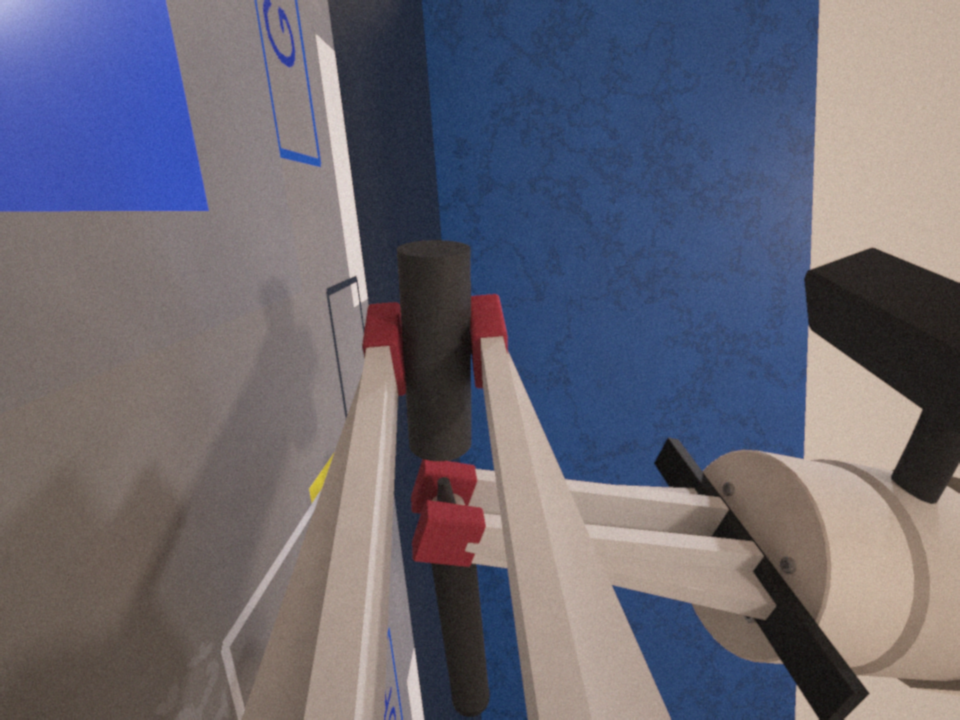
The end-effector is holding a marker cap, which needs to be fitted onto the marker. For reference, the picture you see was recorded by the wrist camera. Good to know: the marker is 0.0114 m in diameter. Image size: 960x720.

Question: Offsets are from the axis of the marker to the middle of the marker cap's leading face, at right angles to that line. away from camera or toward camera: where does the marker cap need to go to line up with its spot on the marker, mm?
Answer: away from camera, 4.8 mm
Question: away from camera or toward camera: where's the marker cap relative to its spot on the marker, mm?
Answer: toward camera, 4.8 mm
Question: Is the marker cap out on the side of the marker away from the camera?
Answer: No
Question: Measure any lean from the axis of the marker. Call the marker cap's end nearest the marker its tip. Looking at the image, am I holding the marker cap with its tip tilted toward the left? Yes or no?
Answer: Yes
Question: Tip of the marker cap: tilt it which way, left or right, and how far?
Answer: 4° to the right
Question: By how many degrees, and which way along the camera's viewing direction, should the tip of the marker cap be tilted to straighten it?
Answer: 3° away from the camera
